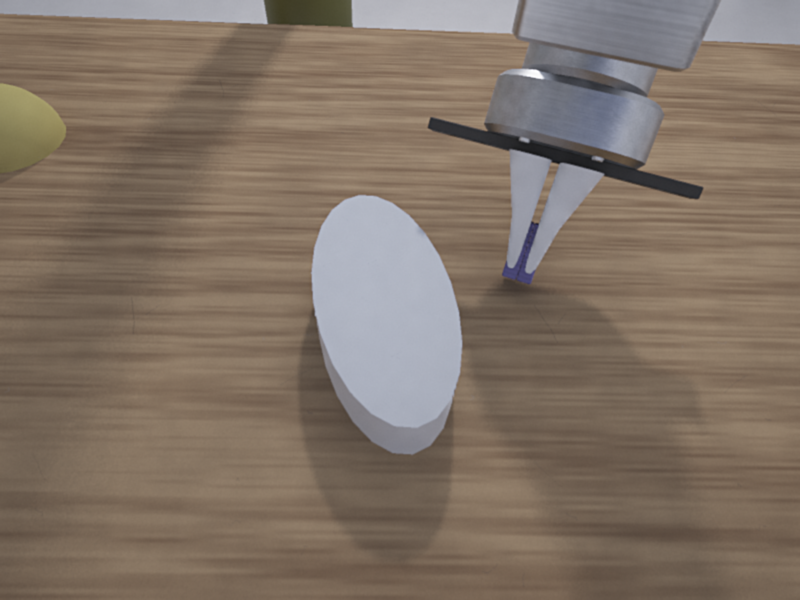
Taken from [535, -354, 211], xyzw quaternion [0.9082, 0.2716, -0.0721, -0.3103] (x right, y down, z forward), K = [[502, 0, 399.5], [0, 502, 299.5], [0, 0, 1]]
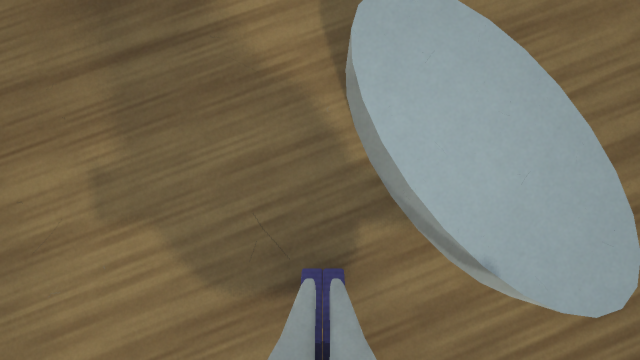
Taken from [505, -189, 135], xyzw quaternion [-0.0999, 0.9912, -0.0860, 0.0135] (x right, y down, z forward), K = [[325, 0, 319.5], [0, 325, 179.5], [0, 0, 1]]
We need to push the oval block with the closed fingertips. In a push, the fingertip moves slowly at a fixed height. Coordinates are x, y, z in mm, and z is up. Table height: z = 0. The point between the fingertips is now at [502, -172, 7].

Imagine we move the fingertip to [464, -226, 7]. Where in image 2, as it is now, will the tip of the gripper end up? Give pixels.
[442, 166]

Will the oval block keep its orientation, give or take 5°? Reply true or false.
true

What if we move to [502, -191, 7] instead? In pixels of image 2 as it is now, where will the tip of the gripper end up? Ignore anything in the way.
[332, 233]

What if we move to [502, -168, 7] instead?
[320, 295]
